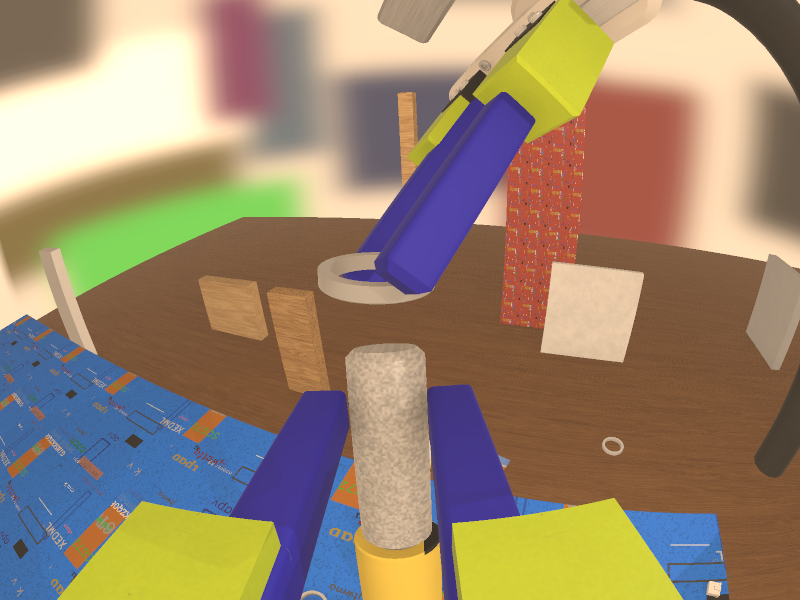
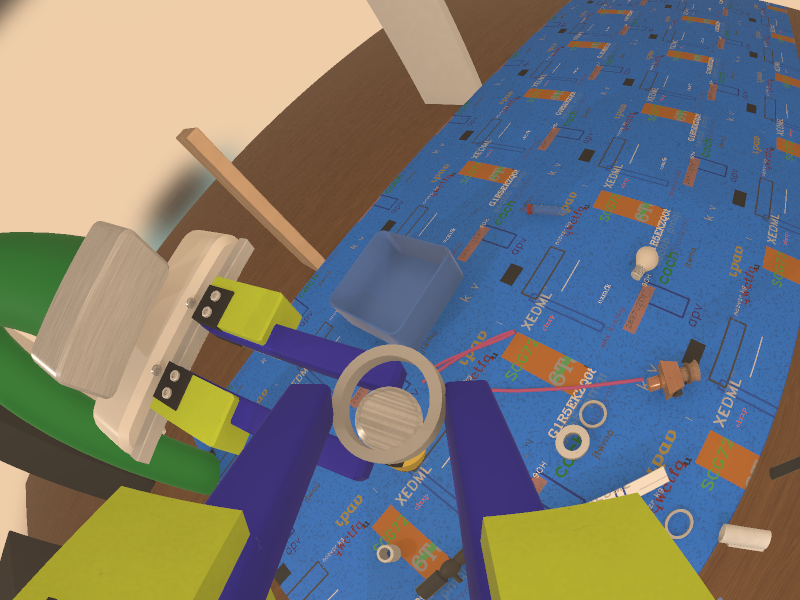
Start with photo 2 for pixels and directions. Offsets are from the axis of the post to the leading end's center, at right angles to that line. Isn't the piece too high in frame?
Yes

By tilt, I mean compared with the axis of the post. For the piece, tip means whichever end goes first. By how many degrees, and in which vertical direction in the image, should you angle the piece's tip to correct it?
2° up

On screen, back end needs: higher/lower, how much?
Lower, 2°

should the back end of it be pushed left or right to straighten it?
right

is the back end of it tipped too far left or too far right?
left

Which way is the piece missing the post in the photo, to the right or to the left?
It's missing it to the right.
